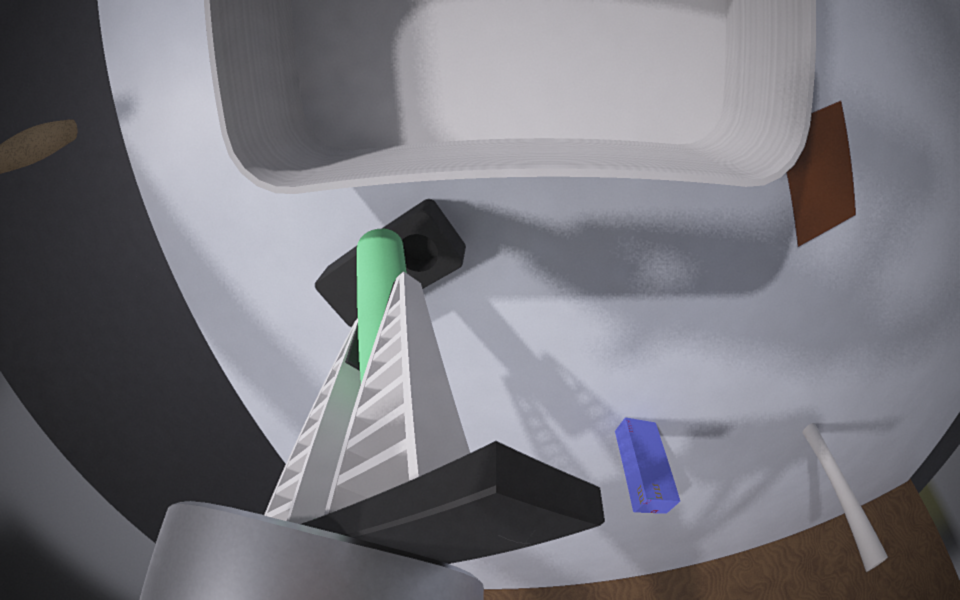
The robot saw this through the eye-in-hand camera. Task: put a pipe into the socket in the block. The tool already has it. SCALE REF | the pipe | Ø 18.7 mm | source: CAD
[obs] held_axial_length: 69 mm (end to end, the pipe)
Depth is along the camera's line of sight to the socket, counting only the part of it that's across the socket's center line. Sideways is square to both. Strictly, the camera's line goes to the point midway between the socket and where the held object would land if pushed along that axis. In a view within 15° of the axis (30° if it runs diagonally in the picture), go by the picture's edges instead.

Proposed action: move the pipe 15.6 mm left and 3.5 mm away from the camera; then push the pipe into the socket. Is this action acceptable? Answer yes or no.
No. That move goes the wrong way. Tilt the pipe's rear end 21° left and 6° toward the camera, pivoting on its tip. Move the pipe 15.6 mm right and 3.5 mm away from the camera. Then slide it straight in.
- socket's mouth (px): (417, 253)
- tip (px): (379, 247)
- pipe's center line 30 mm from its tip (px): (383, 300)
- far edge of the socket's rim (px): (408, 269)
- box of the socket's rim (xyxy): [397, 234, 438, 271]
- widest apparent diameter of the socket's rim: 42 px
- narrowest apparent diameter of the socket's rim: 37 px
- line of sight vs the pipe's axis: 38°
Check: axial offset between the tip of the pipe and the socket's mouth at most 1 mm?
no
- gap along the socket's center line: 17.2 mm
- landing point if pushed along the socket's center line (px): (390, 231)
